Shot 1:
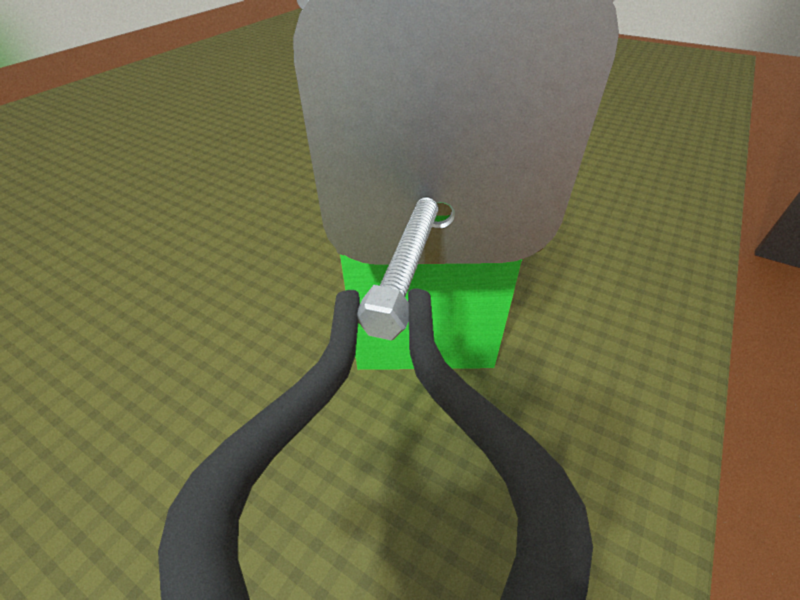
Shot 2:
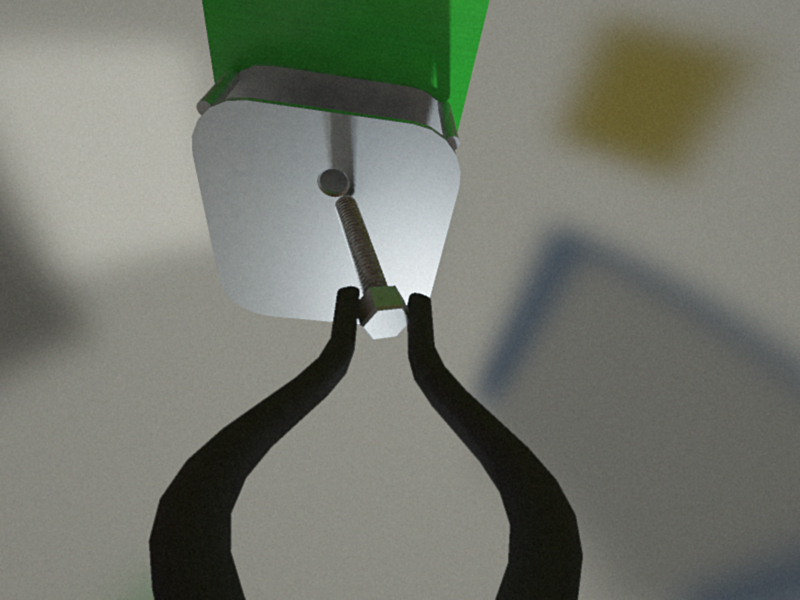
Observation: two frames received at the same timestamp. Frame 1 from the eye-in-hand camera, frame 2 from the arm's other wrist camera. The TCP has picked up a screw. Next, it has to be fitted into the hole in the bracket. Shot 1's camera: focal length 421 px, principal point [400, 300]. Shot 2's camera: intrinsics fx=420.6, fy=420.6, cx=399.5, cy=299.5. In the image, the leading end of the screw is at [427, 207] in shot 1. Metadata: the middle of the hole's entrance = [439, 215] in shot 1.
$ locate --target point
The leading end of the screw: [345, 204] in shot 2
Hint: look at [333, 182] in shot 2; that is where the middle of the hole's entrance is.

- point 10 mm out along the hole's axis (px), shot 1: [441, 231]
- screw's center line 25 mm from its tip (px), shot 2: [361, 249]
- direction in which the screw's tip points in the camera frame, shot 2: [-0.28, -0.70, 0.65]
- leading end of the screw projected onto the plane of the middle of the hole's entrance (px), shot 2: [346, 199]
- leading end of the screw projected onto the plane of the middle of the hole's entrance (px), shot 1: [426, 201]
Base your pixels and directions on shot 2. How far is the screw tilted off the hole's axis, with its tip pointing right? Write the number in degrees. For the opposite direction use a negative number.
-16
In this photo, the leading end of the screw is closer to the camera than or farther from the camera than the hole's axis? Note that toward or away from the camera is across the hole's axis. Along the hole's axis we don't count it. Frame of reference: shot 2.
farther
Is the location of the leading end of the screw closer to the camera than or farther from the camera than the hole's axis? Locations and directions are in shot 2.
farther
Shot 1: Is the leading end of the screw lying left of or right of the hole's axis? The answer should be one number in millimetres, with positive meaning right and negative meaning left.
-4.0
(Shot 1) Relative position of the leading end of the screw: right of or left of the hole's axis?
left
